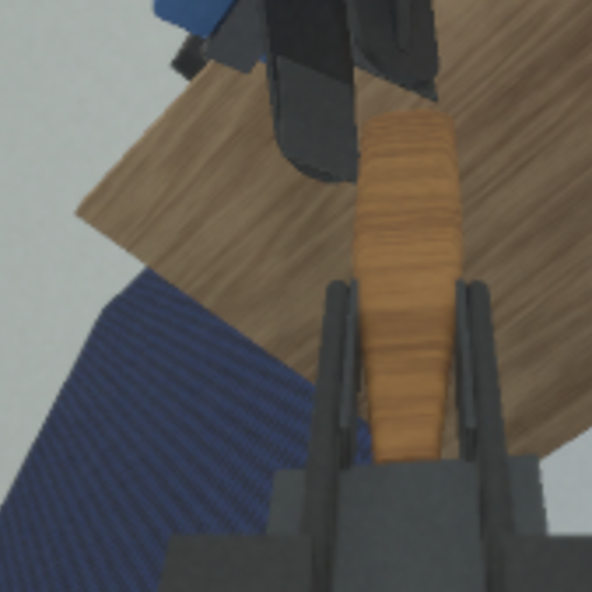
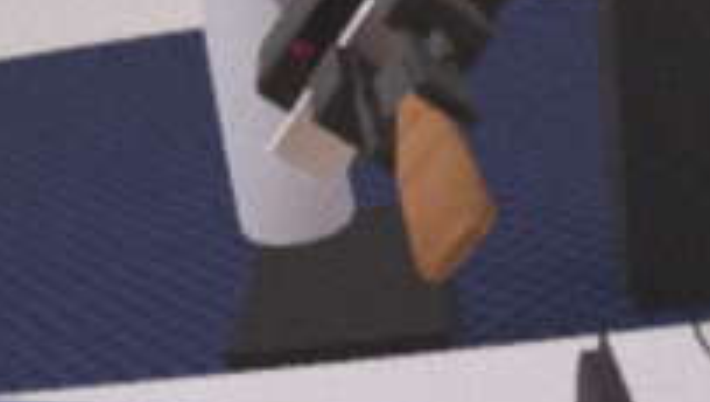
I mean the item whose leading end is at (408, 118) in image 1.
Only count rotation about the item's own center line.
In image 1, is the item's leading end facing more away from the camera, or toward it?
away
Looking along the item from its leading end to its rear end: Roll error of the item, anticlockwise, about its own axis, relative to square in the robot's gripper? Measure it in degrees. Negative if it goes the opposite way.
-5
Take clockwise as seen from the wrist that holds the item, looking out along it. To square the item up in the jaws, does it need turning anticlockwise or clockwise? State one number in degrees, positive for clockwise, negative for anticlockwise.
+5
